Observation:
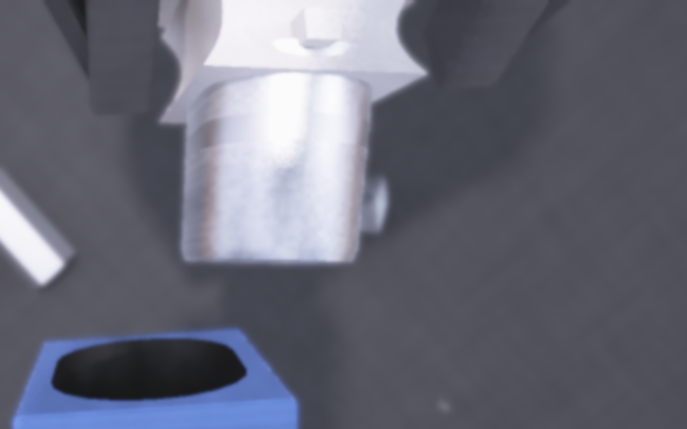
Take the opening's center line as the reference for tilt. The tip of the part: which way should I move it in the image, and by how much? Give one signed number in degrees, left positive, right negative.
-4.4°

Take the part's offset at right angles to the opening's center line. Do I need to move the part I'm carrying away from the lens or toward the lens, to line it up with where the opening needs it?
I need to move it toward the lens.

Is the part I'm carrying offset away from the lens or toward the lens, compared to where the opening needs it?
It's offset away from the lens.

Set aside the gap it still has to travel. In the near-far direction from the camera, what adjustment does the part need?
Move it nearer the camera.

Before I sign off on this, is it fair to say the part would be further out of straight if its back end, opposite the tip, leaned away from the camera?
Yes

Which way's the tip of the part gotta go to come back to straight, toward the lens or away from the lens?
Away

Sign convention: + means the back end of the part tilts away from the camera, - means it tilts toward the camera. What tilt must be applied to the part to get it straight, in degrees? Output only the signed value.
-7.2

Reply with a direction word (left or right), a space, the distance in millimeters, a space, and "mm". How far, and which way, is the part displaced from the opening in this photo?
right 14.0 mm

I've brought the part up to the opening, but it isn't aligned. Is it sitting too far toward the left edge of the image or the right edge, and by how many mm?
The right edge, 14.0 mm

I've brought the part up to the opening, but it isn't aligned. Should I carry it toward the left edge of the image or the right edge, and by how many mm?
The left edge, 14.0 mm
